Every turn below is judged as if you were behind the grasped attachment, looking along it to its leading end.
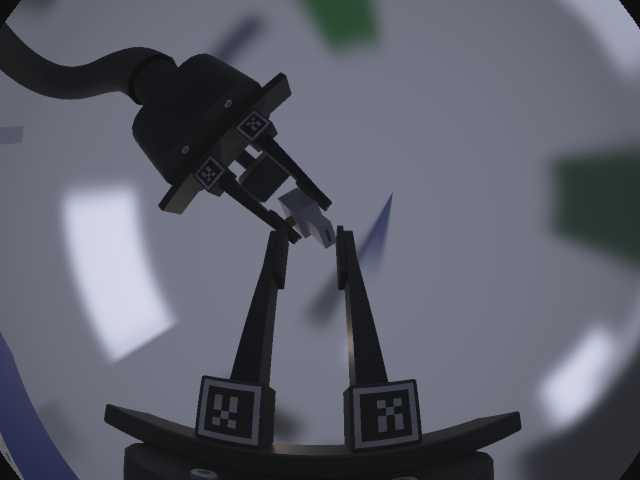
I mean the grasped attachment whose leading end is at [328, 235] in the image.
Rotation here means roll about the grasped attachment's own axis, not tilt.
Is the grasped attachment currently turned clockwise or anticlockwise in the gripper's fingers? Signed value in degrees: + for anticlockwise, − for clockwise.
20

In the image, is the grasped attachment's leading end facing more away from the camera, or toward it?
Toward
